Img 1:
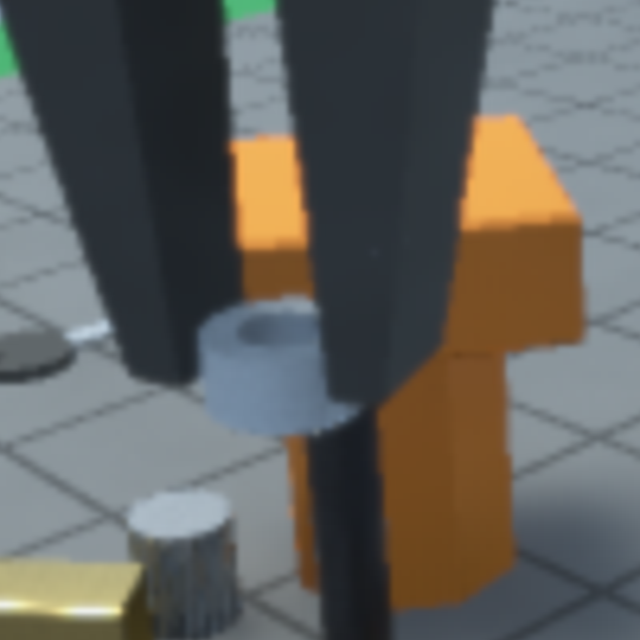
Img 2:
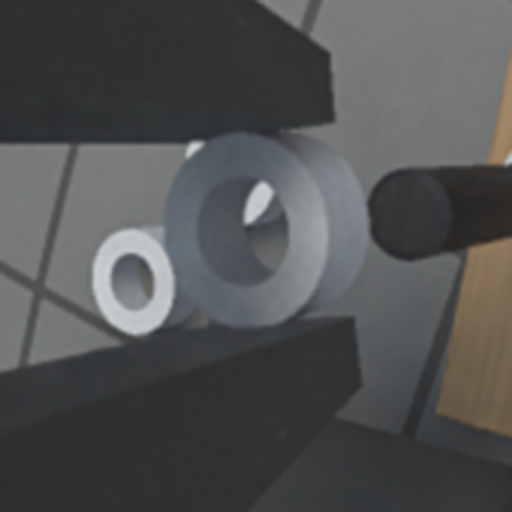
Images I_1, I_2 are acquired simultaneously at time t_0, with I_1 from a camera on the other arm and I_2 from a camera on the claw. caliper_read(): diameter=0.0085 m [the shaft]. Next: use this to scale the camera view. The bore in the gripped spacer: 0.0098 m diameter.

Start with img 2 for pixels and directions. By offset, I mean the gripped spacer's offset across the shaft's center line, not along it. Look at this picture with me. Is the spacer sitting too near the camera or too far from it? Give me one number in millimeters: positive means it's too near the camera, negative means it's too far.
-11.9 mm
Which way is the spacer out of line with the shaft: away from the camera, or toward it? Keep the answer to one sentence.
It is out of line away from the camera.
